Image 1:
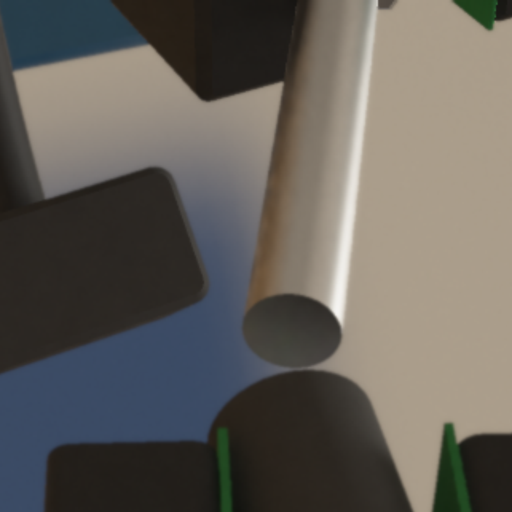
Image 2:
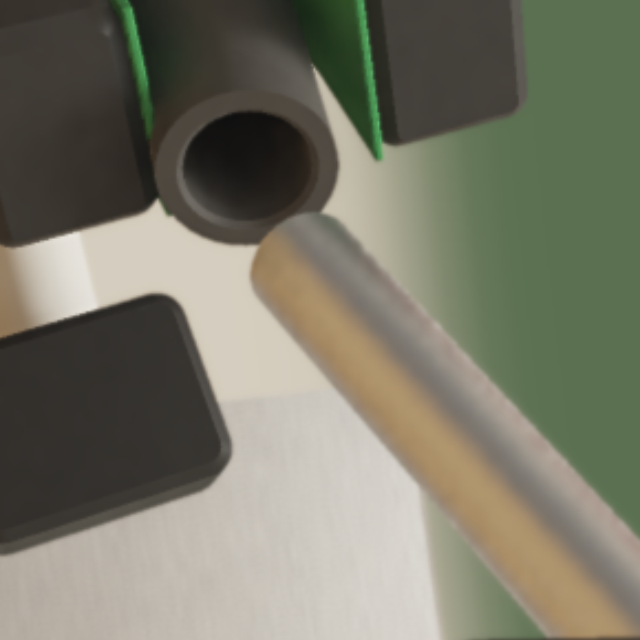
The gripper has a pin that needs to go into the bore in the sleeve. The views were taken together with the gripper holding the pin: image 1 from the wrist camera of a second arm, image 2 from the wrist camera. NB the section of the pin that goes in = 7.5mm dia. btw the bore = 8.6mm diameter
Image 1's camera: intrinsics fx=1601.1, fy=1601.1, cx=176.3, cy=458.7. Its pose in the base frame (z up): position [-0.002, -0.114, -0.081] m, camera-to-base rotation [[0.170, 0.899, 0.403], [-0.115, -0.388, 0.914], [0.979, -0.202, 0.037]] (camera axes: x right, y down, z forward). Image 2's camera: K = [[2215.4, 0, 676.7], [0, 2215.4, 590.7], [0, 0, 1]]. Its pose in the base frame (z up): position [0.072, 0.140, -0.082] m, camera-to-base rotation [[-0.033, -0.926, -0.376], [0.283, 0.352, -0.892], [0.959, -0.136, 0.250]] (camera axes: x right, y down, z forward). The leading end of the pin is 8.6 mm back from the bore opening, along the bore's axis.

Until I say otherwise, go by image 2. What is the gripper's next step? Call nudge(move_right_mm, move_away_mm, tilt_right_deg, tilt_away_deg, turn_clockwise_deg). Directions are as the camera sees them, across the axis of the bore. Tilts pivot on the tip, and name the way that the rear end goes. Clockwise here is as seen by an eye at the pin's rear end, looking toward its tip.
nudge(-1.9, -2.0, -18, -3, 0)
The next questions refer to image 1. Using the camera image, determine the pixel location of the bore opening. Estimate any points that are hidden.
[290, 433]
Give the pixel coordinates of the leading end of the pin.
[291, 331]
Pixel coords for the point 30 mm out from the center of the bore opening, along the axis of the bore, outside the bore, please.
[209, 188]
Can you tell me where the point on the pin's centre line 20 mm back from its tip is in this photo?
[314, 168]
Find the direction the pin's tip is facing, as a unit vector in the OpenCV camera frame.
[-0.14, 0.73, -0.67]
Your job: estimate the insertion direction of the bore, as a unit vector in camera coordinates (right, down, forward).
[0.18, 0.70, -0.69]
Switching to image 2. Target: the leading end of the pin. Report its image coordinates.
[302, 262]
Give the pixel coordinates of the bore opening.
[248, 170]
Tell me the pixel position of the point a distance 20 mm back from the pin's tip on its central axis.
[456, 435]
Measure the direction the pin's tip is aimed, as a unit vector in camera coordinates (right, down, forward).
[-0.56, -0.60, 0.57]
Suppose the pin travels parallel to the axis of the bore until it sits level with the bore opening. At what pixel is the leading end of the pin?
[282, 189]
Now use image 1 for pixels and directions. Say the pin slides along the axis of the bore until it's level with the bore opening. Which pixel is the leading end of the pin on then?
[319, 410]
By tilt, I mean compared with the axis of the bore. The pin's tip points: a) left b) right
a
